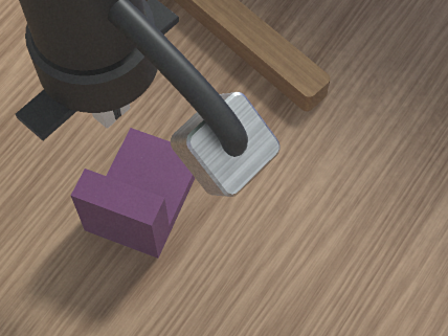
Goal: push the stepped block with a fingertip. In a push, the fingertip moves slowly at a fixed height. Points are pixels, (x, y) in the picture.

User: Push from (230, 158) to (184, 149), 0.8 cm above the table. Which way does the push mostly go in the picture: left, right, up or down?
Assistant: left

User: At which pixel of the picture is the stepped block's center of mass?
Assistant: (133, 200)

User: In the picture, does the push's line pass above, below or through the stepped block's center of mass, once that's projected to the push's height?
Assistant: Above it

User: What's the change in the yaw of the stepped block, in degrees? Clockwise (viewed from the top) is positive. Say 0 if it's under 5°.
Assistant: -21
